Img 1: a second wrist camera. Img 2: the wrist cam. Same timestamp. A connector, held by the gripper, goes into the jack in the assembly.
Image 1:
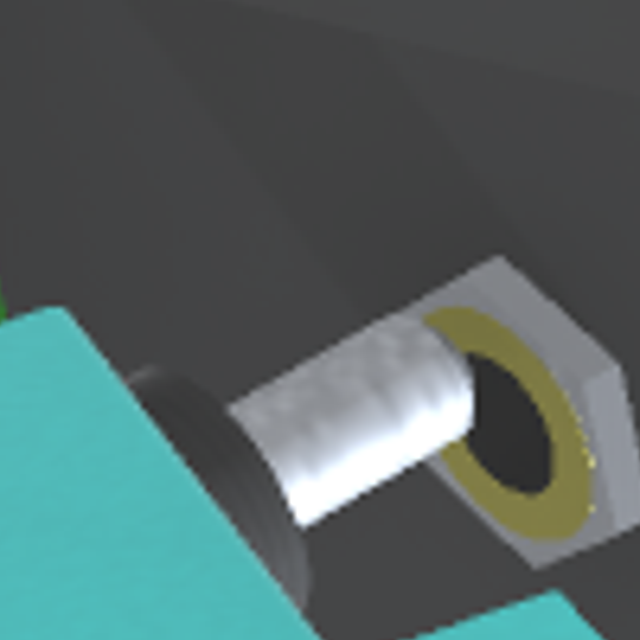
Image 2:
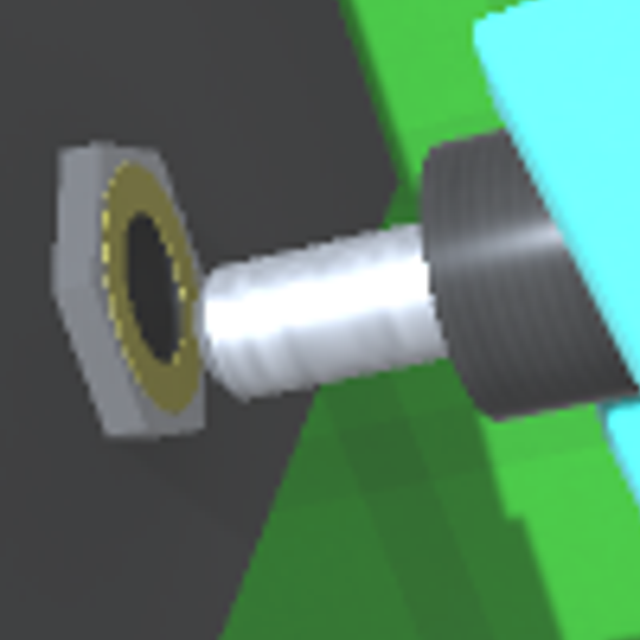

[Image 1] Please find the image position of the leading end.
(440, 366)
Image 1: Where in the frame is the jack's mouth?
(500, 424)
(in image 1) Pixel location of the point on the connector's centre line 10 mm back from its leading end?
(233, 485)
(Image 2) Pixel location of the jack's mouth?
(153, 288)
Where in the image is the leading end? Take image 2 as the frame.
(213, 337)
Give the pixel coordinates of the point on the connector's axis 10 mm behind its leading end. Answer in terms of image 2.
(446, 287)
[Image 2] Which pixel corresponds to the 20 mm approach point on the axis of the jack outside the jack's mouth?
(637, 196)
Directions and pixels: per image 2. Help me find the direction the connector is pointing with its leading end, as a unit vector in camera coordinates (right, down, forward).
[-0.87, 0.21, 0.45]
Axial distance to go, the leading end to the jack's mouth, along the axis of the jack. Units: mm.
1.4 mm
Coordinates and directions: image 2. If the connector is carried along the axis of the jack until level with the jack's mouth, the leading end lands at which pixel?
(181, 343)
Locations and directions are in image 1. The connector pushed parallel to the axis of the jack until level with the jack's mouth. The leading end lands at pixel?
(469, 350)
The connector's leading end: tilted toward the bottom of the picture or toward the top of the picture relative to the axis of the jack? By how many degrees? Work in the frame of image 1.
up, 2 degrees
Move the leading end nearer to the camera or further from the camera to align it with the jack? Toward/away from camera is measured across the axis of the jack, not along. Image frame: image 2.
nearer
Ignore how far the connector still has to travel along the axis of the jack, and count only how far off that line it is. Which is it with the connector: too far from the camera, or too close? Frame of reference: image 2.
Too far from the camera, 2.1 mm.
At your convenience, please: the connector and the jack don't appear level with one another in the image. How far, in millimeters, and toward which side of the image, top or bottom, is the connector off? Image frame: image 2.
Toward the bottom, 2.4 mm
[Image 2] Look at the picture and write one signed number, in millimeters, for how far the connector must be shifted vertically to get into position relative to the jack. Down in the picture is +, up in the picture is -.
-2.4 mm
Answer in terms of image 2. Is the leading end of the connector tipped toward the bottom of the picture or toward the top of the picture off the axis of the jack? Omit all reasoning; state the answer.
down
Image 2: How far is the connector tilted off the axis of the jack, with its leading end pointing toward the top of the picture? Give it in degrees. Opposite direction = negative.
-2
